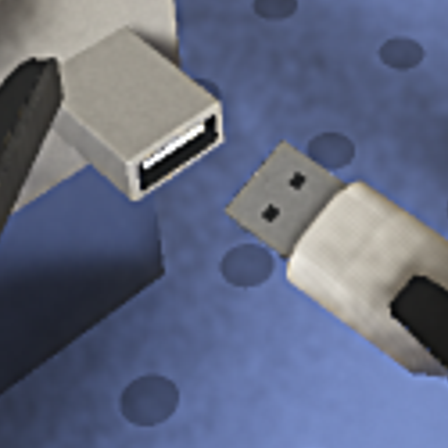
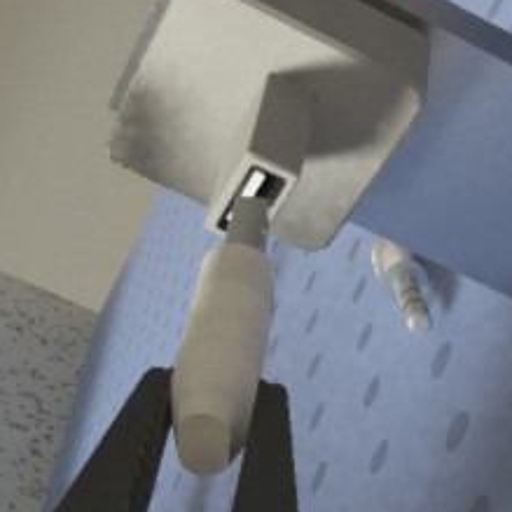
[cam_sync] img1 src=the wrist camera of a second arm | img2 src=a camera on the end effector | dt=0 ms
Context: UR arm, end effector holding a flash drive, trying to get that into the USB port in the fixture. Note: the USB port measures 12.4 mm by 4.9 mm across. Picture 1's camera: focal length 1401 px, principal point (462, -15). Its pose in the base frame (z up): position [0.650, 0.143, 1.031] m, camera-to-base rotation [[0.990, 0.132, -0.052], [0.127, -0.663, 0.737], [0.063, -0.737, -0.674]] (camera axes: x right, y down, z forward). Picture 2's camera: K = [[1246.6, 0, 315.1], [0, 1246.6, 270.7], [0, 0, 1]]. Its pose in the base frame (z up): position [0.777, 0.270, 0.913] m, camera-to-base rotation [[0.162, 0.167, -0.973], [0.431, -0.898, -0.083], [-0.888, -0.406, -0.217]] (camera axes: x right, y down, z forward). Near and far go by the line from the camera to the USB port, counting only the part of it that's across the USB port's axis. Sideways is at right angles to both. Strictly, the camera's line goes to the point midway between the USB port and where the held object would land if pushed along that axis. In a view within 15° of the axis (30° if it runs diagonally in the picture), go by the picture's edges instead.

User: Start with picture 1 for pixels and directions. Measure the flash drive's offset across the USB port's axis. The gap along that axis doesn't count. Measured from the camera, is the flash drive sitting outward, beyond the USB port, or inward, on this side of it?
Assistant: Outward

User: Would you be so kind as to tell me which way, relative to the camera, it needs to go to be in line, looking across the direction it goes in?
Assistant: Toward the camera

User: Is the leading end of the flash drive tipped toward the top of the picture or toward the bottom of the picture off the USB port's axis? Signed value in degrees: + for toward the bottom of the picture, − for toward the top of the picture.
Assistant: 3.3

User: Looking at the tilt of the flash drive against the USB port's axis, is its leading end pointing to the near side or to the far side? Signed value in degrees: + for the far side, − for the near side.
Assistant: -1.5

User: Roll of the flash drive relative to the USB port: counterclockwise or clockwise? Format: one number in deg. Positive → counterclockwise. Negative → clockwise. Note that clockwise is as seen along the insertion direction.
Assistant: 22.1

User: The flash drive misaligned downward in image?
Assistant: No

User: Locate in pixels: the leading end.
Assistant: (257, 180)

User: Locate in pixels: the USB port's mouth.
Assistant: (178, 152)

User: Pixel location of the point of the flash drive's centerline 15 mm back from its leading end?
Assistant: (342, 242)

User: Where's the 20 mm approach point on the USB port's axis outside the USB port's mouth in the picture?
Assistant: (280, 239)

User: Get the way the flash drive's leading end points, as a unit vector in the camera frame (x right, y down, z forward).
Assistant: [-0.78, -0.46, 0.43]

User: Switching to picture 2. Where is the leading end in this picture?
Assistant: (250, 233)

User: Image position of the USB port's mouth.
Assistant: (250, 203)

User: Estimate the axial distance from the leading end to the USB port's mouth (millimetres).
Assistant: 10.9

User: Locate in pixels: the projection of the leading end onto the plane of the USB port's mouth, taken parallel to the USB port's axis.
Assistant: (263, 183)

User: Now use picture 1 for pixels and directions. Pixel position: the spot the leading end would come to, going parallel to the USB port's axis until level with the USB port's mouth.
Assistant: (203, 135)
